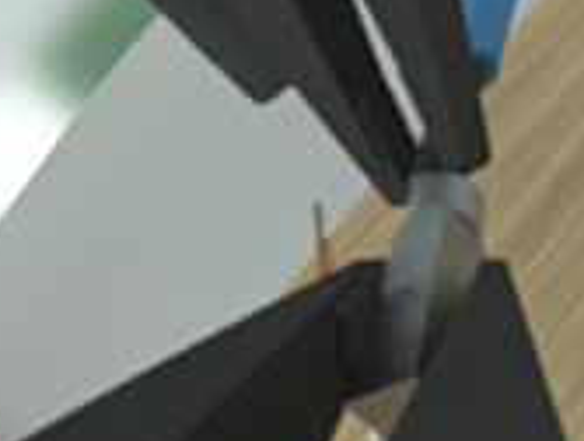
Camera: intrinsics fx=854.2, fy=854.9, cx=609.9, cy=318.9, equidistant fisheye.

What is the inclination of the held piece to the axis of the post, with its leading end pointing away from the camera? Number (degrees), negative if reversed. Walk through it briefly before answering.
Leading end at [448, 202]
50 mm back along its center line: [419, 356]
If it were straight, that would be at [410, 355]
The difference has a component of 1.9 px closer to the camera
At about 3.16 px/mm, that's 1.9 / 3.16 = 0.6 mm
Its tail end leans asin(0.6 / 50) = 1° that way, so its leading end points farther from the camera
Final answer: 1

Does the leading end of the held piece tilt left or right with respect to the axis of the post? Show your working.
Leading end at [448, 202]
50 mm back along its center line: [419, 356]
If it were straight, that would be at [410, 355]
The difference has a component of 8.1 px right
At about 4.88 px/mm, that's 8.1 / 4.88 = 1.7 mm
Its tail end leans asin(1.7 / 50) = 2° that way, so its leading end points left
Final answer: left

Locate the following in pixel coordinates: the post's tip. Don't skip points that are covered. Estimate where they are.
[428, 196]

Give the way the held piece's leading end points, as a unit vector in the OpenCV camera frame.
[-0.02, -0.72, 0.70]

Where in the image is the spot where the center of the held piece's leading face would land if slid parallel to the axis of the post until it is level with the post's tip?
[448, 200]
